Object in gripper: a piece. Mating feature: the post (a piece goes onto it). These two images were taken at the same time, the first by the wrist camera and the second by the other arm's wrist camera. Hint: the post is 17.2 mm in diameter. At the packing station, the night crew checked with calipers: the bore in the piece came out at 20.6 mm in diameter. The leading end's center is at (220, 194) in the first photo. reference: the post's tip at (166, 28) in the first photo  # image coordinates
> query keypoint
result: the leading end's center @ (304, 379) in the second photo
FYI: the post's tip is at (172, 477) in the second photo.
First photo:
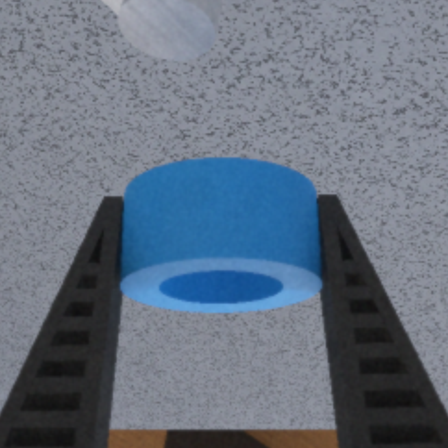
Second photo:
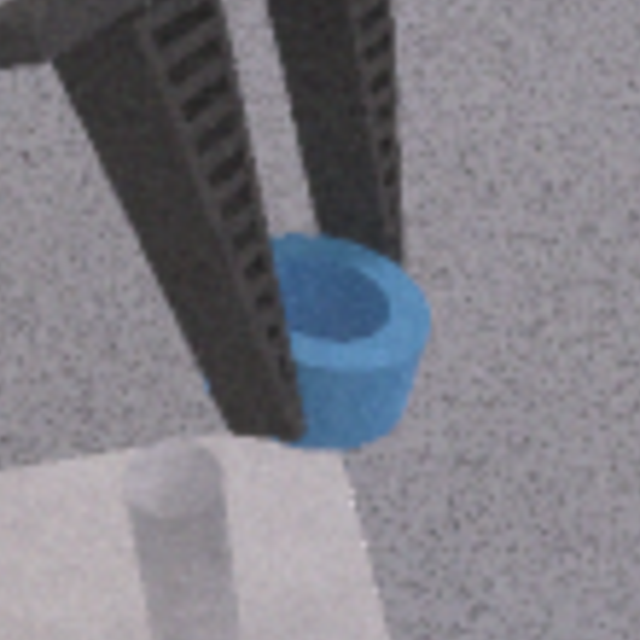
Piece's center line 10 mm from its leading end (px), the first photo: (220, 250)
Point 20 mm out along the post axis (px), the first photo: (140, 122)
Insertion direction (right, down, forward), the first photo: [0.17, -0.78, 0.60]
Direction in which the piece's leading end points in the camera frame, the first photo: [-0.01, -0.88, 0.48]
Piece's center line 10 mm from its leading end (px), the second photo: (316, 330)
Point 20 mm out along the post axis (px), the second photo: (159, 394)
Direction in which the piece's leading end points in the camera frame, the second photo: [-0.16, 0.65, 0.74]
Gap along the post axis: 19.9 mm
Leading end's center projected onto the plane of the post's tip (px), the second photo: (307, 462)
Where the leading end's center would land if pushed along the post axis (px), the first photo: (237, 104)

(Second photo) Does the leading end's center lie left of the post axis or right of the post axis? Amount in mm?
23.0 mm right

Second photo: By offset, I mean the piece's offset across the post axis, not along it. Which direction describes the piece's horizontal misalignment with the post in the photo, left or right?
Right

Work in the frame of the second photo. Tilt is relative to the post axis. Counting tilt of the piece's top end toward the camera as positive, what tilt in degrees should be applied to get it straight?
4°

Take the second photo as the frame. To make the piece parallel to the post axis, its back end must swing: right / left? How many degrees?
13° left
